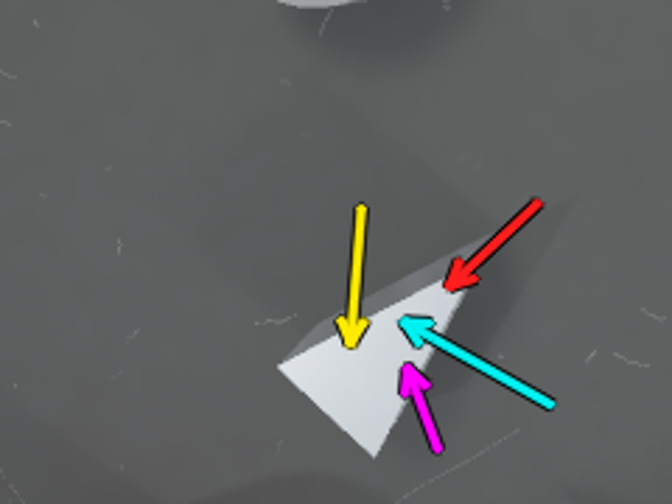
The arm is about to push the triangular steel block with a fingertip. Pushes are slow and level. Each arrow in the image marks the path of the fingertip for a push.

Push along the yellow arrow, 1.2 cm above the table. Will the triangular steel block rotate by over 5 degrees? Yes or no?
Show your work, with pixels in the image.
The push goes from (361, 208) to (350, 343).
In the image, it goes mostly down.
The center of mass is at (388, 343).
The push's line passes left of the center of mass.
Pushing down, left of the center of mass, turns it counterclockwise.
Answer: Yes
